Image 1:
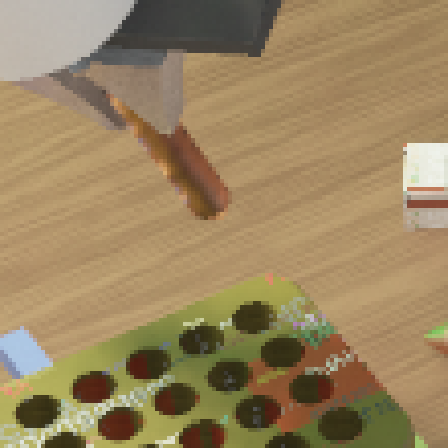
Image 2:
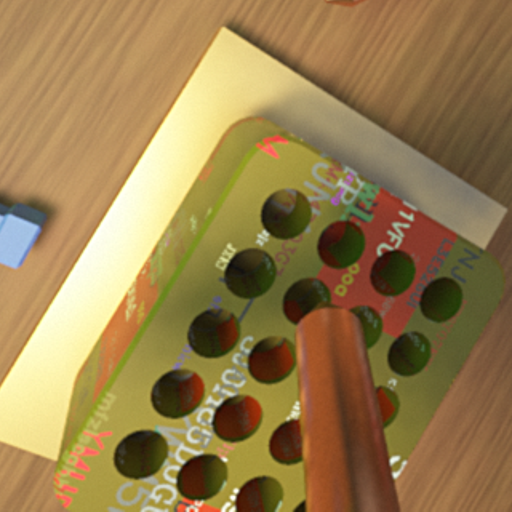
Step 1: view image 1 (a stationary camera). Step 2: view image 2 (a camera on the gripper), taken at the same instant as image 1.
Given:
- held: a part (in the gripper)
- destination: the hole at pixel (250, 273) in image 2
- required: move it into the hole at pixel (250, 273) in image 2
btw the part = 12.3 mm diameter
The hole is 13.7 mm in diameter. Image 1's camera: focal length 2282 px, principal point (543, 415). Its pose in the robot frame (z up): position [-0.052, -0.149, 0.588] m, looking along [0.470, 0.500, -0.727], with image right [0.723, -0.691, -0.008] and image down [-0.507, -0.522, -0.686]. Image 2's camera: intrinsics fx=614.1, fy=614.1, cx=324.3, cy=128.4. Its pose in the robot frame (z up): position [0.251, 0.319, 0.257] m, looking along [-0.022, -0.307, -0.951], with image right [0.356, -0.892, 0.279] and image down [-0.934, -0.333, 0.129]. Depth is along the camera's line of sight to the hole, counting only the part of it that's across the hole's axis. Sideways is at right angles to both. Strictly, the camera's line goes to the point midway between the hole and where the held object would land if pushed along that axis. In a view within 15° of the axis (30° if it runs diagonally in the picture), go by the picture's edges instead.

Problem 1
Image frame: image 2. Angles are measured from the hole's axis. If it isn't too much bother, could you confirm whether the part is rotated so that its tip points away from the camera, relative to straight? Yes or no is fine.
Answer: No
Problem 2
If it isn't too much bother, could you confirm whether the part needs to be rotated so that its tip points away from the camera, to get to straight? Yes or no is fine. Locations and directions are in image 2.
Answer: Yes
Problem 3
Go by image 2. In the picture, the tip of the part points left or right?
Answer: right
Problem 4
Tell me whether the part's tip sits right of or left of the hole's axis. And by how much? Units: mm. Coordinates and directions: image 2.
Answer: 10.4 mm right
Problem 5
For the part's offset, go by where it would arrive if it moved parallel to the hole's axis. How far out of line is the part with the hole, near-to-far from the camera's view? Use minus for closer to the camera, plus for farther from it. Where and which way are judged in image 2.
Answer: -5.2 mm
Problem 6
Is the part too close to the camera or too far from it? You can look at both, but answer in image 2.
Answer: Too close
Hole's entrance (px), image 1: (202, 340)
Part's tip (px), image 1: (221, 215)
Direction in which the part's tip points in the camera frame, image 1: [0.29, 0.49, 0.82]
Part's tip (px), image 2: (325, 306)
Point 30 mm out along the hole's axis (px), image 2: (274, 324)
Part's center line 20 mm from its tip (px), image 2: (336, 392)
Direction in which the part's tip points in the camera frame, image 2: [-0.09, -0.43, 0.90]
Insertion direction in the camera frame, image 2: [-0.28, -0.13, 0.95]
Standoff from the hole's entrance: 44.6 mm
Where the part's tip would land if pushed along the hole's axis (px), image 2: (276, 236)
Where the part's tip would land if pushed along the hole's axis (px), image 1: (237, 327)
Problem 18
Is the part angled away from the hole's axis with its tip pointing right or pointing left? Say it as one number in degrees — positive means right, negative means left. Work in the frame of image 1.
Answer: 19
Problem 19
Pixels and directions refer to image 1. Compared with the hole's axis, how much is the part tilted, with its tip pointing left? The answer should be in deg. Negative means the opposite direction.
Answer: -19
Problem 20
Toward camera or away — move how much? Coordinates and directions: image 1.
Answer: 3.5 mm toward the camera.
